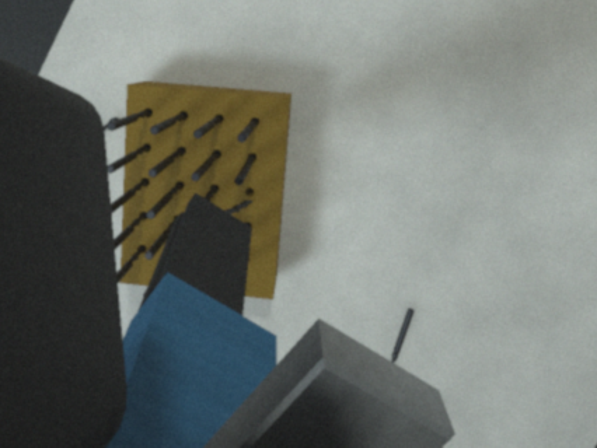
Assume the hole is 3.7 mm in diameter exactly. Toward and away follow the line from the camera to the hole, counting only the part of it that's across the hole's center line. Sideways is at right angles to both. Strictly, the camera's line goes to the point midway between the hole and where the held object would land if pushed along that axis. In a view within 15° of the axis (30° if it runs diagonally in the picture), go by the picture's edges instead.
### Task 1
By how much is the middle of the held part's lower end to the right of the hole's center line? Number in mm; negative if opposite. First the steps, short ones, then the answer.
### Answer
Leading end at [249, 202], hole at [249, 192]
Gap along the axis ≈ 9.9 mm
Pushed straight in, it lands at [252, 194]
Its miss has a component of 3.8 px right
Scale that way ≈ 2.37 px/mm
Offset = 3.8 / 2.37 = 1.6 mm
Answer: 1.6

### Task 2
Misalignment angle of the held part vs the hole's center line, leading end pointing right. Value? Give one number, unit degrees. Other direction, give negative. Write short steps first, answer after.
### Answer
Leading end at [249, 202]
10 mm back along its center line: [239, 207]
If it were straight, that would be at [246, 210]
The difference has a component of 7.7 px left
At about 2.63 px/mm, that's 7.7 / 2.63 = 2.9 mm
Its tail end leans asin(2.9 / 10) = 17° that way, so its leading end points right
Answer: 17

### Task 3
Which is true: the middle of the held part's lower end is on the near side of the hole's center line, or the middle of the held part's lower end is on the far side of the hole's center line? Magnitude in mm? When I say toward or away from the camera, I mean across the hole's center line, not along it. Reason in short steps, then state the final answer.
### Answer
Leading end at [249, 202], hole at [249, 192]
Gap along the axis ≈ 9.9 mm
Pushed straight in, it lands at [252, 194]
Its miss has a component of 1.4 px to the far side
Scale that way ≈ 2.29 px/mm
Offset = 1.4 / 2.29 = 0.6 mm
Answer: 0.6 mm to the far side

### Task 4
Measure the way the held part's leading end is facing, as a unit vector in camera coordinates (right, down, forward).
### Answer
[0.35, -0.04, 0.94]

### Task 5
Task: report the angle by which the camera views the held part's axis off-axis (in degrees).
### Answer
27
